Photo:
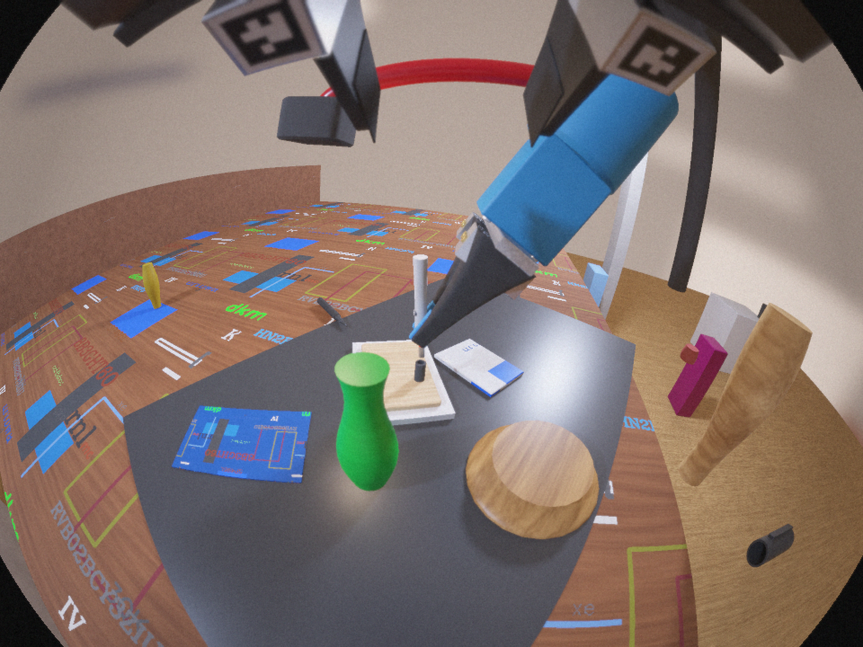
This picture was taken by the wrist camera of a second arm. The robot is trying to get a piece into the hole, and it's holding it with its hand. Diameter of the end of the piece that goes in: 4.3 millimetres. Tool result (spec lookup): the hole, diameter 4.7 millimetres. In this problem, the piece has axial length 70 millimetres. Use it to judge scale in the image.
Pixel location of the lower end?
(421, 356)

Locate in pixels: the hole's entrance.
(420, 362)

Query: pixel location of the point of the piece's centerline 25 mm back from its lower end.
(421, 325)

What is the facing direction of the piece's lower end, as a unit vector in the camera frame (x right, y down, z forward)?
[-0.01, 0.85, 0.52]

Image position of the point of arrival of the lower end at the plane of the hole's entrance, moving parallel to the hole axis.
(421, 359)

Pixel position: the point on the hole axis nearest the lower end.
(421, 359)

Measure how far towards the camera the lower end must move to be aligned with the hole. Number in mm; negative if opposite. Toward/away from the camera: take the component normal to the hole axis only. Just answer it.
3

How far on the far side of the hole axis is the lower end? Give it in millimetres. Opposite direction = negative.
3

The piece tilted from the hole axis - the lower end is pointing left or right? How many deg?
5° right
